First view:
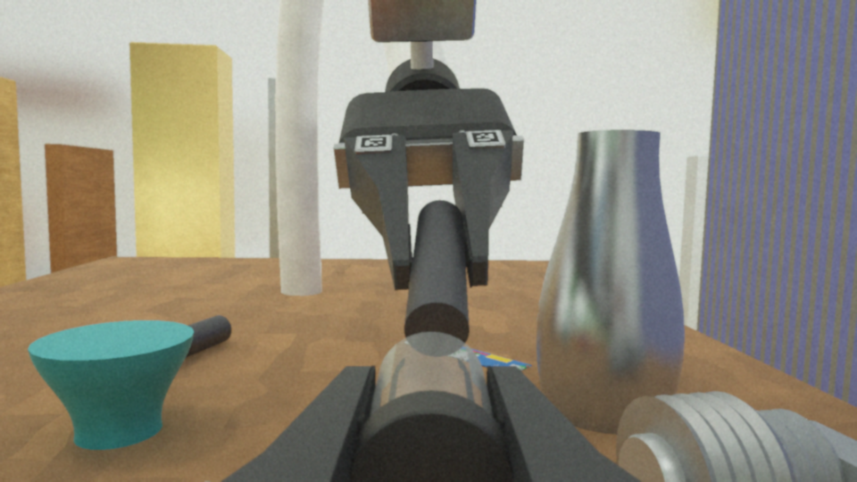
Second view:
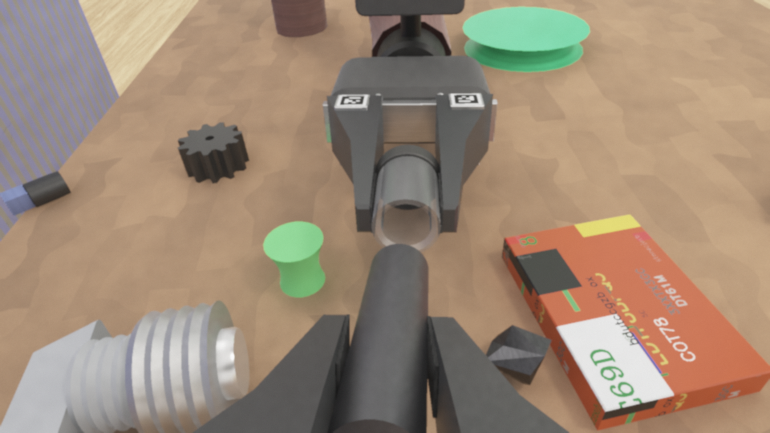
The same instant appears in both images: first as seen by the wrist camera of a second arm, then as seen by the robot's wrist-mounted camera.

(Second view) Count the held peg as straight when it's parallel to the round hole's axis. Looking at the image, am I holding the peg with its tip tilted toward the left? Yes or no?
No
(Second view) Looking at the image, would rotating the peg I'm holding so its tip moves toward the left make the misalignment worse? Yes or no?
No
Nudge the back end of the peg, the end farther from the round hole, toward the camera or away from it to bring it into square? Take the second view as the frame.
Away from it
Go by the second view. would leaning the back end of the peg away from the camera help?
yes
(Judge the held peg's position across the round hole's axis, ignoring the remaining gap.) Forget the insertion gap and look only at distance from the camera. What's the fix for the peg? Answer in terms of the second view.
Move it away from the camera.
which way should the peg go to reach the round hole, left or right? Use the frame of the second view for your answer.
right
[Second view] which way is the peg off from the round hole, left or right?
left
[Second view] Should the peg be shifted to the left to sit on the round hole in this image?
No
